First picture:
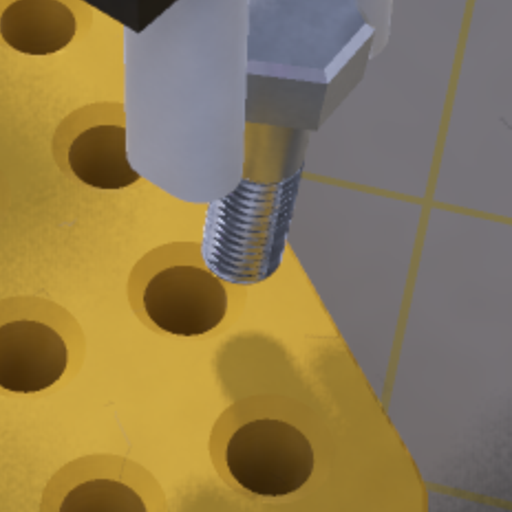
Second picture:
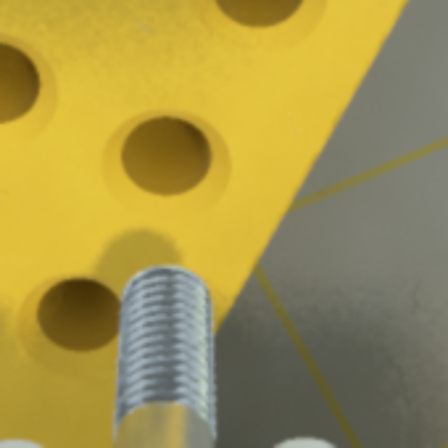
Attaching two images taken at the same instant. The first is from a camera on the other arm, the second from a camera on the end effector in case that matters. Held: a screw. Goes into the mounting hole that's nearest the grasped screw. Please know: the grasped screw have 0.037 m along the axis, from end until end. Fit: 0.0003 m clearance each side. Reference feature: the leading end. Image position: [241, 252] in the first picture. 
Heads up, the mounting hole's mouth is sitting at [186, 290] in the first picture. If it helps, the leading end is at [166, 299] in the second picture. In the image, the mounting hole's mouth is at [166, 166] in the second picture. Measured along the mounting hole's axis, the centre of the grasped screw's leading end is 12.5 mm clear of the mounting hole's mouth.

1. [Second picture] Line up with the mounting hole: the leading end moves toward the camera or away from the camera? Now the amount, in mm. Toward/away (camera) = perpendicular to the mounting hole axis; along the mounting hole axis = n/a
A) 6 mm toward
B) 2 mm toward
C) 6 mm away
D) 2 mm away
A
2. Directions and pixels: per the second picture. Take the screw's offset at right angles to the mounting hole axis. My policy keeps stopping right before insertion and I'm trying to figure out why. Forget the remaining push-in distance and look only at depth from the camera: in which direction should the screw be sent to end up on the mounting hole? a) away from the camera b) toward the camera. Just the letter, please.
b
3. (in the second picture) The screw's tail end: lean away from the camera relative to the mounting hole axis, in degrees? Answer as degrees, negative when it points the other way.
2.2
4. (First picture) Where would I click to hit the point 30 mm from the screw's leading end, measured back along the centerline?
[279, 64]
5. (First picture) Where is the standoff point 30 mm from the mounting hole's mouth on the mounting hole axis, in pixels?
[207, 111]
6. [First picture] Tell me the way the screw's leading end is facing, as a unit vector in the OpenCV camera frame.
[-0.04, 0.58, 0.82]
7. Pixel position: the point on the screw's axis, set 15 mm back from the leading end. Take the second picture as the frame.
[164, 419]
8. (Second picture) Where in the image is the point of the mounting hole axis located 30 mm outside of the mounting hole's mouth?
[162, 373]
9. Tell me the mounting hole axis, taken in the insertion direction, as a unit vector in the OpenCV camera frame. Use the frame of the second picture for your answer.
[0.03, -0.32, 0.95]
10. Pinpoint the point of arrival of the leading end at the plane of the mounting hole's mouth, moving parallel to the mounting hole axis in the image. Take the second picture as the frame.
[167, 219]
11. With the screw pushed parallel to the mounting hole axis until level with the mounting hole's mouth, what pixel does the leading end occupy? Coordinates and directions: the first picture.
[231, 321]
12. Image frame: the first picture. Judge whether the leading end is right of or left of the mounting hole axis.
Right
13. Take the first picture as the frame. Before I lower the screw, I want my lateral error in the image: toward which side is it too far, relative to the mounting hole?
The right.
